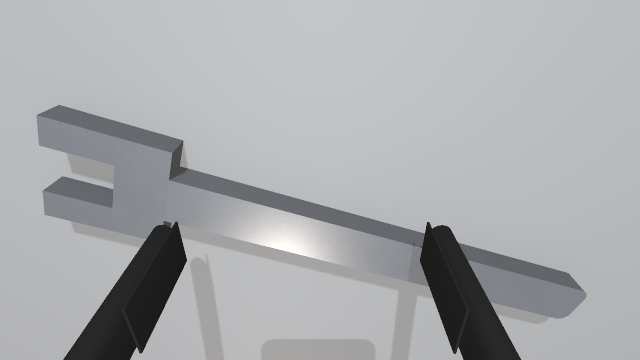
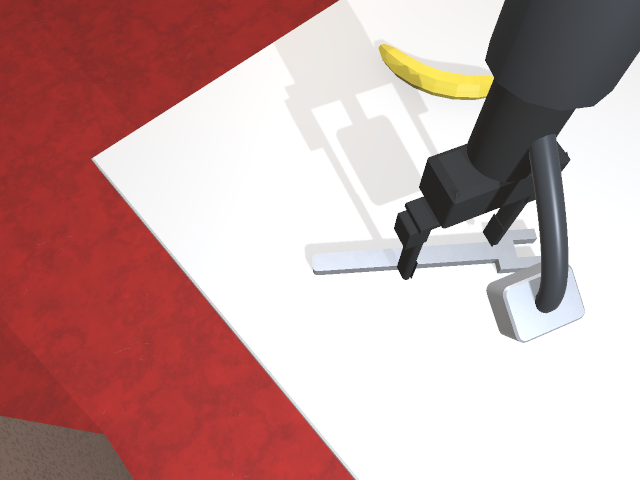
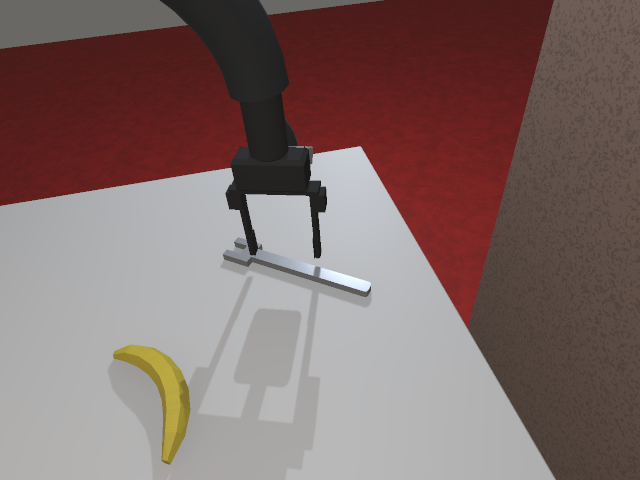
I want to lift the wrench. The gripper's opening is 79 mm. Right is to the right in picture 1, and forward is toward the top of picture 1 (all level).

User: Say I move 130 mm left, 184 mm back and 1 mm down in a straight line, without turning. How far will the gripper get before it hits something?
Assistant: About 180 mm
